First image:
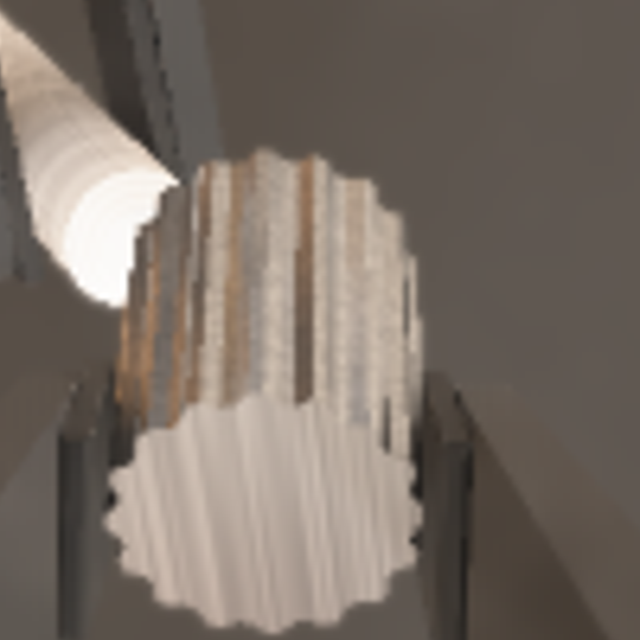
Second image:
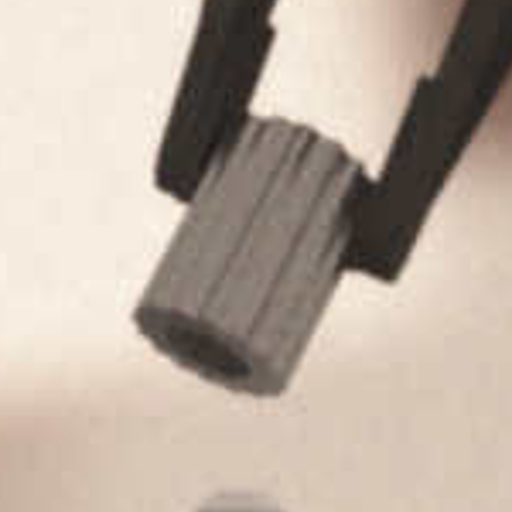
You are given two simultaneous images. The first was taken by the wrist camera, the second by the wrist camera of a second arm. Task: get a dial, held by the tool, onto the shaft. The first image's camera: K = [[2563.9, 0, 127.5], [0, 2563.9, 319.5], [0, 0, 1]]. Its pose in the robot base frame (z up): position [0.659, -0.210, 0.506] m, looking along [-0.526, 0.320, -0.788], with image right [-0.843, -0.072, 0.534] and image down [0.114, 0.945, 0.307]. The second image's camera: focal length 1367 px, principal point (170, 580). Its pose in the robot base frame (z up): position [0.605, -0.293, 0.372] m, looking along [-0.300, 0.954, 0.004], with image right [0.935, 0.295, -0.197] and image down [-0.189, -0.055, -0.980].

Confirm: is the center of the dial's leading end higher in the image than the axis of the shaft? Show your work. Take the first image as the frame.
Leading end at (271, 269), shaft at (142, 248)
Gap along the axis ≈ 12.9 mm
Pushed straight on, it lands at (194, 196)
Its miss has a component of 44.9 px toward the top of the picture
Scale that way ≈ 15.08 px/mm
Offset = 44.9 / 15.08 = 3.0 mm
Answer: Yes
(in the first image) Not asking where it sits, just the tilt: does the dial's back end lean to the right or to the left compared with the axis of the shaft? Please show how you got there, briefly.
Leading end at (271, 269)
20 mm back along its center line: (265, 502)
If it were straight, that would be at (416, 405)
The difference has a component of 132.7 px to the left
At about 18.21 px/mm, that's 132.7 / 18.21 = 7.3 mm
Its back end leans asin(7.3 / 20) = 21° that way, so its leading end points to the right
Answer: Left
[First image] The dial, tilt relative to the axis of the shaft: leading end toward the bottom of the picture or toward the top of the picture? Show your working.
Leading end at (271, 269)
20 mm back along its center line: (265, 502)
If it were straight, that would be at (416, 405)
The difference has a component of 93.8 px toward the bottom of the picture
At about 17.62 px/mm, that's 93.8 / 17.62 = 5.3 mm
Its back end leans asin(5.3 / 20) = 15° that way, so its leading end points toward the top of the picture
Answer: Up
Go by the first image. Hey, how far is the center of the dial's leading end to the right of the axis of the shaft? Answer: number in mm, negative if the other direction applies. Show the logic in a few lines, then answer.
Leading end at (271, 269), shaft at (142, 248)
Gap along the axis ≈ 12.9 mm
Pushed straight on, it lands at (194, 196)
Its miss has a component of 51.8 px to the right
Scale that way ≈ 15.27 px/mm
Offset = 51.8 / 15.27 = 3.4 mm
Answer: 3.4
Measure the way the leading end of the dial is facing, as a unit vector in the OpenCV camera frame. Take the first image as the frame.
[0.06, -0.62, 0.79]
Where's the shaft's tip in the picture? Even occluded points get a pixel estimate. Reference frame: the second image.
(242, 491)
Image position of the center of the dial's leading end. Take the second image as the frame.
(207, 353)
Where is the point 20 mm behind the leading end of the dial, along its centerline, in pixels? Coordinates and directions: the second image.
(297, 178)
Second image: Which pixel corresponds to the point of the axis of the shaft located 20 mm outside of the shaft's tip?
(250, 284)
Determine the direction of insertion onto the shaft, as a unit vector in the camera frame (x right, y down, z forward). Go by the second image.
[-0.04, 1.00, 0.03]
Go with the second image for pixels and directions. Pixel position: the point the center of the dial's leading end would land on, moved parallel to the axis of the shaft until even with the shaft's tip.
(202, 489)
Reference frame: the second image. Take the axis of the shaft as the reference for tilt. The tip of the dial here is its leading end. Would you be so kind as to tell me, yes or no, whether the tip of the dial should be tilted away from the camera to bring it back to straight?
Yes
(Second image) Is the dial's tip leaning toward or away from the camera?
It's leaning toward the camera.
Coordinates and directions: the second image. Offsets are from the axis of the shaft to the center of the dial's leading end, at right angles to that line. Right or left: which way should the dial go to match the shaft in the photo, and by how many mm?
Right, 3.8 mm
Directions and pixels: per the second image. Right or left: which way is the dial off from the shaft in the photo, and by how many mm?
Left, 3.8 mm
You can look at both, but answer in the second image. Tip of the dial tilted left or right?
Left
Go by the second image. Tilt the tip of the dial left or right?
Right
